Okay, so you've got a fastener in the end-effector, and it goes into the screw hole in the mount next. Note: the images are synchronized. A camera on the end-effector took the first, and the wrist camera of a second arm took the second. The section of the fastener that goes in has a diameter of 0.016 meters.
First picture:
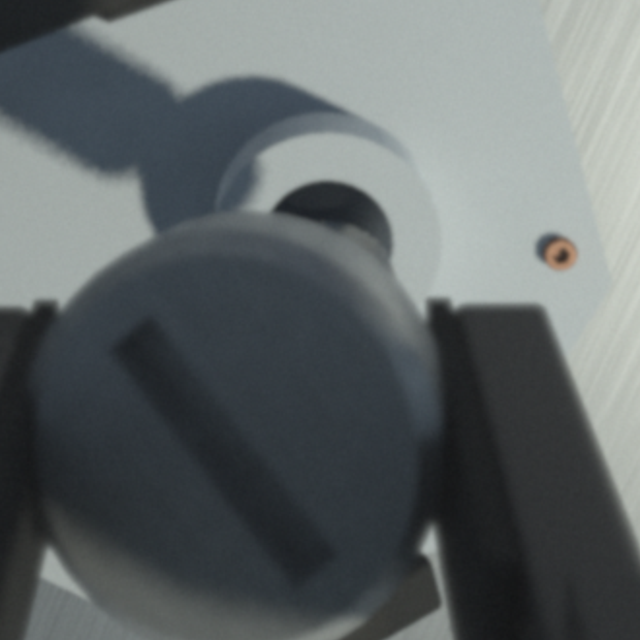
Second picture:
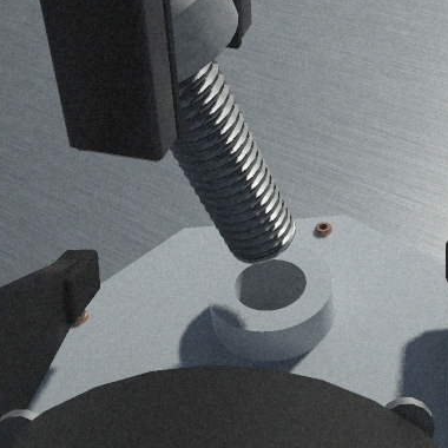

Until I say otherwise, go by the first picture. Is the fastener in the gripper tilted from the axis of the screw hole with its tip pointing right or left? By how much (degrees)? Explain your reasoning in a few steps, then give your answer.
Tip at (331, 287)
50 mm back along its center line: (259, 394)
If it were straight, that would be at (358, 527)
The difference has a component of 83.5 px left
At about 12.36 px/mm, that's 83.5 / 12.36 = 6.8 mm
Its back end leans asin(6.8 / 50) = 8° that way, so its tip points right
Answer: right, 8 deg
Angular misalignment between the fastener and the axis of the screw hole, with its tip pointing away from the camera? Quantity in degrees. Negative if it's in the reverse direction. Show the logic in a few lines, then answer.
Tip at (331, 287)
50 mm back along its center line: (259, 394)
If it were straight, that would be at (358, 527)
The difference has a component of 131.2 px toward the camera
At about 11.44 px/mm, that's 131.2 / 11.44 = 11.5 mm
Its back end leans asin(11.5 / 50) = 13° that way, so its tip points away from the camera
Answer: 13
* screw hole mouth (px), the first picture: (326, 244)
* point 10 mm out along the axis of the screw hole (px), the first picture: (330, 273)
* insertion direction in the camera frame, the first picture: [0.01, -0.18, 0.98]
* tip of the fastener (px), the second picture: (263, 237)
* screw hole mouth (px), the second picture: (270, 284)
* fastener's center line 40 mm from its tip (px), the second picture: (189, 101)
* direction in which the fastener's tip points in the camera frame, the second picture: [0.30, 0.71, 0.64]
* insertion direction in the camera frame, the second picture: [0.06, 0.81, 0.58]
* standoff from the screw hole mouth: 14.3 mm
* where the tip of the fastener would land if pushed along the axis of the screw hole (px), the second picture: (270, 284)
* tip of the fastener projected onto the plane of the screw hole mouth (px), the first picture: (326, 243)
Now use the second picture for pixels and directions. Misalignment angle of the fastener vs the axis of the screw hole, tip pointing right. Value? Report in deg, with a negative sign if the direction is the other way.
15
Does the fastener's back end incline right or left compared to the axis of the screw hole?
left
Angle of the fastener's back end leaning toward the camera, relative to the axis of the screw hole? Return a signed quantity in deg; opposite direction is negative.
4
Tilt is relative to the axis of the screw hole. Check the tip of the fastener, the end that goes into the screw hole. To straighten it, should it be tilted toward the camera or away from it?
Toward the camera
